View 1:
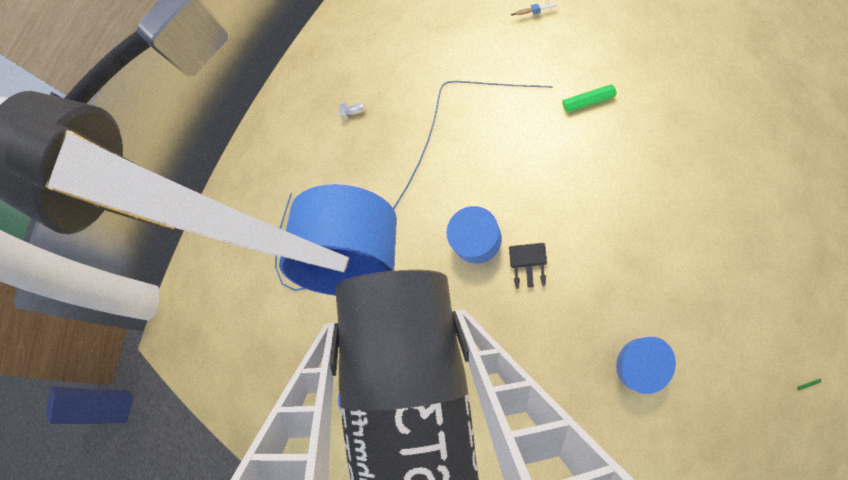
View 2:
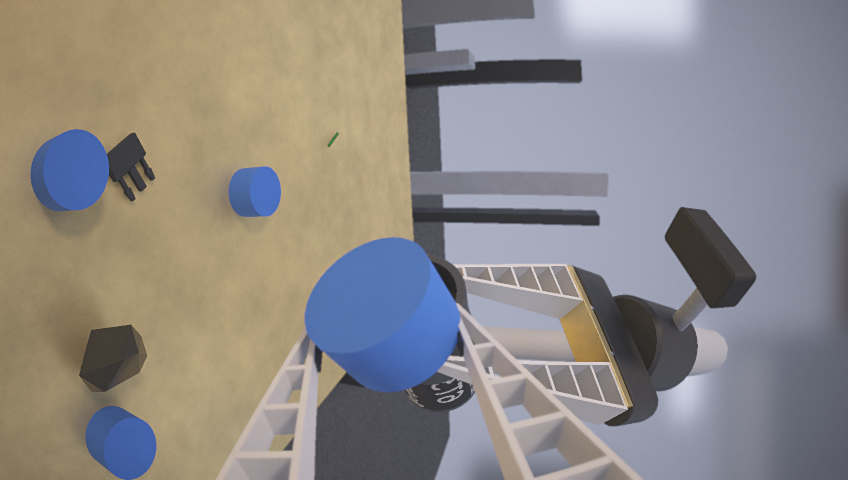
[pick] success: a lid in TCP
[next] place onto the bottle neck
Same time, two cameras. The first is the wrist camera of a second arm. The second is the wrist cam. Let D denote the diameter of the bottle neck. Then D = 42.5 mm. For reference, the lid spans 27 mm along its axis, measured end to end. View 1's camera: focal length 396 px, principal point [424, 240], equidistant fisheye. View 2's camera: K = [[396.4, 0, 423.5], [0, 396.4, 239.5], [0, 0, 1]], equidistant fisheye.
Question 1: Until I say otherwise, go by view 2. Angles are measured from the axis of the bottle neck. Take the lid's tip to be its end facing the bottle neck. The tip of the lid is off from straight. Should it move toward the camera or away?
away

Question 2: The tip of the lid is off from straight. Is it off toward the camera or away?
toward

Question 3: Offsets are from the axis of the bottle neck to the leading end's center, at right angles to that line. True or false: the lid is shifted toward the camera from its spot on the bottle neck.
True

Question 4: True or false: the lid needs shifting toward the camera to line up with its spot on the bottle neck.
False

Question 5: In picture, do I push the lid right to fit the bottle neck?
Yes

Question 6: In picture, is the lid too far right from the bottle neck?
No

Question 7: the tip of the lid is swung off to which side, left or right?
right

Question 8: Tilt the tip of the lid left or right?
Left
